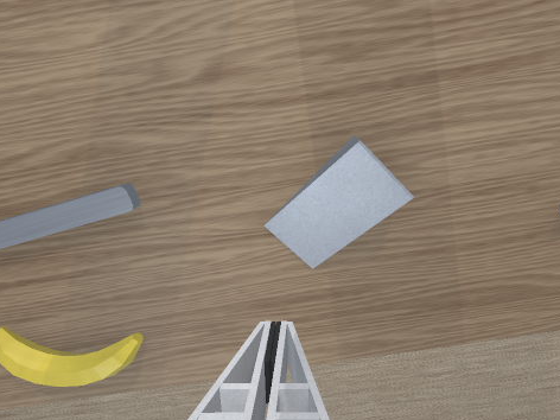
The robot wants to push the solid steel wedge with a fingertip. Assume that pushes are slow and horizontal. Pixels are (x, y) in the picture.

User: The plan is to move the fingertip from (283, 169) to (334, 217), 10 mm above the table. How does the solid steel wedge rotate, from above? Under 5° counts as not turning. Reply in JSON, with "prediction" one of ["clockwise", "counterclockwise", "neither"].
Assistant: {"prediction": "counterclockwise"}
